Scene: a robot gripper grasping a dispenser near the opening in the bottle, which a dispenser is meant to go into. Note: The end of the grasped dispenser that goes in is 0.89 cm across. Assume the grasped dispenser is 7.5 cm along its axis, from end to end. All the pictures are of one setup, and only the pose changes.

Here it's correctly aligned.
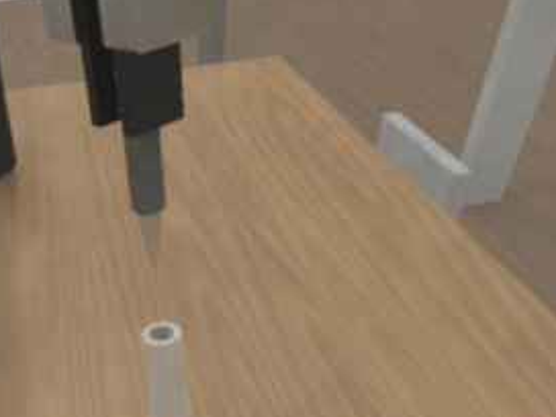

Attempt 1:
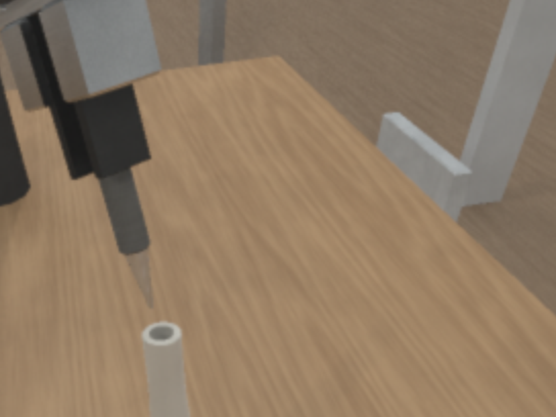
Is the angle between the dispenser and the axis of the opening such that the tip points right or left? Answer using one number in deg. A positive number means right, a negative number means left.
9
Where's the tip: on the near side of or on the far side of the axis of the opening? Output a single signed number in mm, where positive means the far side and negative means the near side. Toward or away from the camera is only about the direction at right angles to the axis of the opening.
-1.8
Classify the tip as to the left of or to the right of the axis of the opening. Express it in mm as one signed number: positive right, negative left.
-2.7
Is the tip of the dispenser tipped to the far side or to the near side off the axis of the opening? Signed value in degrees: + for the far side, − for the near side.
-12
